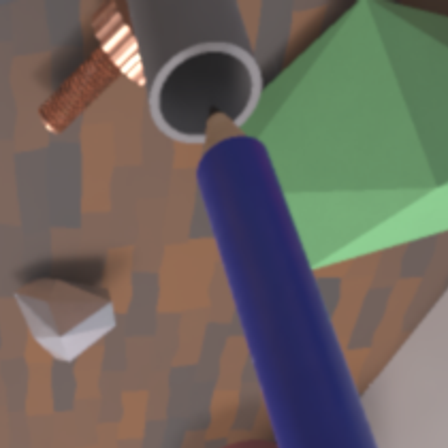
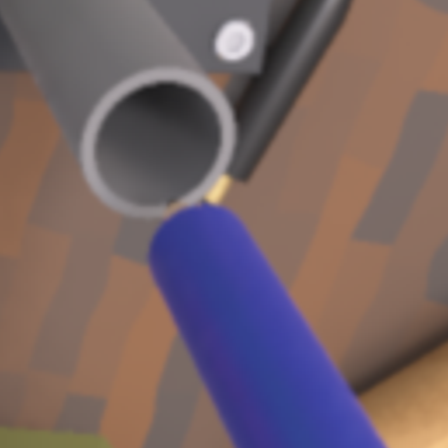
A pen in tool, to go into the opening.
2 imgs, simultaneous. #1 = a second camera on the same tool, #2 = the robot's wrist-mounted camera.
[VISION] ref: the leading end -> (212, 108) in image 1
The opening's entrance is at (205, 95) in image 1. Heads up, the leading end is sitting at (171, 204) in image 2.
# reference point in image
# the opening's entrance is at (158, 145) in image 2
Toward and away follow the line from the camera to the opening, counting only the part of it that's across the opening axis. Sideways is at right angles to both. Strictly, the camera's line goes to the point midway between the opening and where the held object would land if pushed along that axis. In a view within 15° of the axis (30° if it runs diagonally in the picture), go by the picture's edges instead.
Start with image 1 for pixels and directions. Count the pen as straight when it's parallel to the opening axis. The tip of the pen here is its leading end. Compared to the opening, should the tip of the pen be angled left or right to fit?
Right.
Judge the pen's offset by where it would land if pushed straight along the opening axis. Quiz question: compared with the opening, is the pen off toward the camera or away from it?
Toward it
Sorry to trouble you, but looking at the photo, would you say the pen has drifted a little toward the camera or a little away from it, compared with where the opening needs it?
toward
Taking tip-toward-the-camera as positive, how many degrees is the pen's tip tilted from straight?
2 degrees
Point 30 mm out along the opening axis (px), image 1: (240, 228)
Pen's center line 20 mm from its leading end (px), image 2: (214, 280)
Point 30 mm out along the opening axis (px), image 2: (233, 261)
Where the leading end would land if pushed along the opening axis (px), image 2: (153, 175)
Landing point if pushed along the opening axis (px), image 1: (203, 74)
